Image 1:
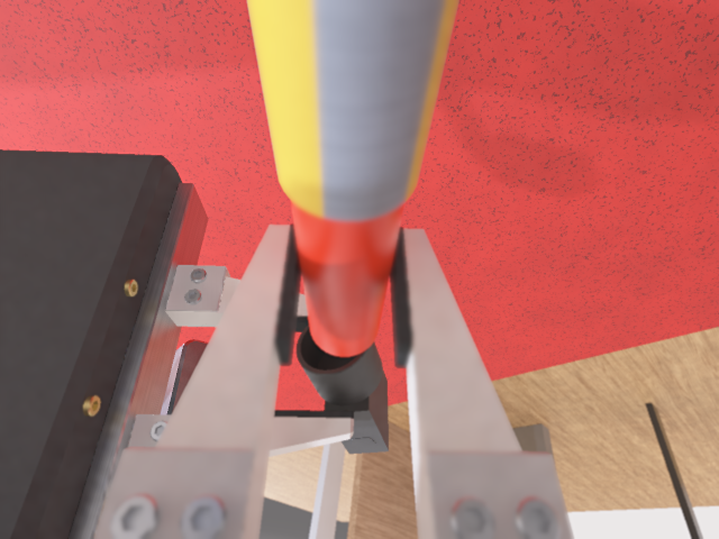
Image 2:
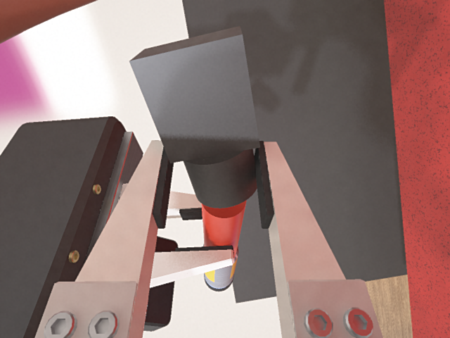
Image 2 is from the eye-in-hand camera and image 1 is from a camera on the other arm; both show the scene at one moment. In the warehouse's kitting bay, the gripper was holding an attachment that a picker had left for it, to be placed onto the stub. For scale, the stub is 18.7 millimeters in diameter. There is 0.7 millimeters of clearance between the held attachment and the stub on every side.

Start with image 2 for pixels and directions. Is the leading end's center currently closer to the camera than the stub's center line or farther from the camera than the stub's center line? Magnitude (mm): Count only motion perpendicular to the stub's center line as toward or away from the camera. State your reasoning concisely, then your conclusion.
Image 2: leading end at (226,185), stub at (223,197)
Image 1: leading end at (332,340), stub at (344,323)
Let g be the gap along the axis, d the offset away from image 2's camera, and s the offset to the right in image 2
s ≈ 0.7 mm
In image 2 it looks 4.3 mm out along the axis: 0.53 g + 0.85 d - 0.01 s = 4.3
In image 1 it looks -3.5 mm across the axis (right is positive): 1.0 d - 0.08 s = -3.5
Solving: g = 13.6 mm, d = -3.4 mm
Answer: Closer, 3.4 mm
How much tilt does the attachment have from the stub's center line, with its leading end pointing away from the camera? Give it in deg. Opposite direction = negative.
-16
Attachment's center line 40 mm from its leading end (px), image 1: (364,404)
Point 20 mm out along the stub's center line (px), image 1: (343,349)
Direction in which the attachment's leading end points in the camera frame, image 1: [-0.24, -0.70, -0.67]
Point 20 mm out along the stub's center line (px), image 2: (225,167)
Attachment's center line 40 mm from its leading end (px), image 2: (196,75)
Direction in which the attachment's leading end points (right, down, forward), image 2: [0.21, 0.80, 0.57]
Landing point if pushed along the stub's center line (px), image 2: (225,205)
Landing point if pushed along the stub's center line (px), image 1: (331,321)
